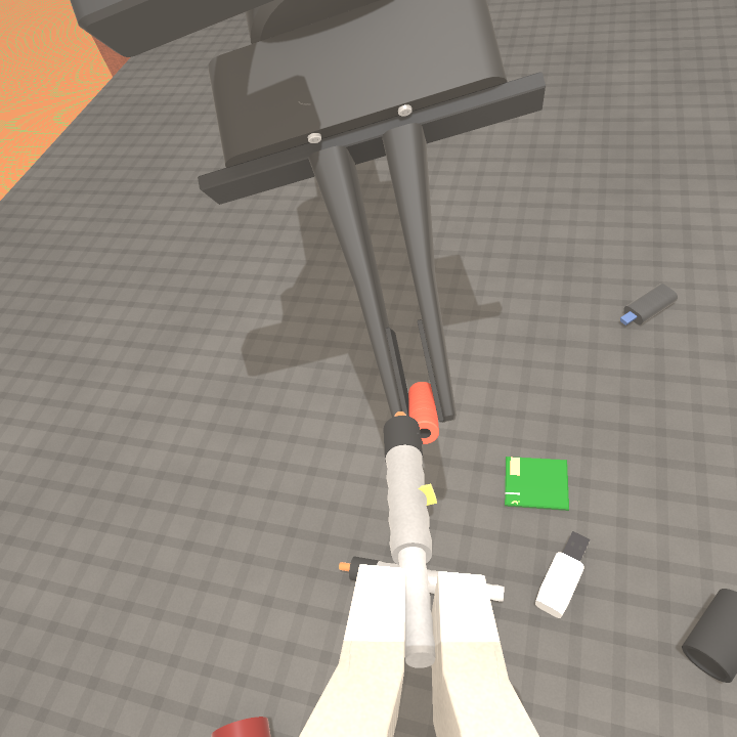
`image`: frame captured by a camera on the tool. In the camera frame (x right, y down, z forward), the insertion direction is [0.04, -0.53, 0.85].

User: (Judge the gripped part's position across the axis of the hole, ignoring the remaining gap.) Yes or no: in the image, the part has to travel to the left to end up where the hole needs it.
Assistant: No

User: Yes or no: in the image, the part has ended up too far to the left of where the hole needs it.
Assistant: Yes

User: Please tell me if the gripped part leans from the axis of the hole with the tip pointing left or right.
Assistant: Left

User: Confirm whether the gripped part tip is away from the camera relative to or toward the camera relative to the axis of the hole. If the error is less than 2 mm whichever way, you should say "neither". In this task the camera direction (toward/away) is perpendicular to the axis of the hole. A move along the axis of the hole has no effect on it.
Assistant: Toward

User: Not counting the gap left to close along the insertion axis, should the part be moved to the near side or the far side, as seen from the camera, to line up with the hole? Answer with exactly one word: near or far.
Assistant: far

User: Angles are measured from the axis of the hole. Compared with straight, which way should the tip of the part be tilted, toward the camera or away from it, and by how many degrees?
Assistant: Away from the camera, 4°

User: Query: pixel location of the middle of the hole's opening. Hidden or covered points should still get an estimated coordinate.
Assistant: (424, 433)

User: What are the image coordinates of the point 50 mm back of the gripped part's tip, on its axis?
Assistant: (411, 554)

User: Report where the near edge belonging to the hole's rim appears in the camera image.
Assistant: (424, 428)

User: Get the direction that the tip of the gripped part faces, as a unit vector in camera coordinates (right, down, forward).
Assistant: [-0.01, -0.59, 0.81]

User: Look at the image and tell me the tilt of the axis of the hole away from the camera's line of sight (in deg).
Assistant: 38°

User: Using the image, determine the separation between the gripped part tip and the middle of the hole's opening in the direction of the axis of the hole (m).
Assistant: 0.012 m

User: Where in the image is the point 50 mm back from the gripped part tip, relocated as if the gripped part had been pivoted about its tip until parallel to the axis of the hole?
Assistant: (401, 544)
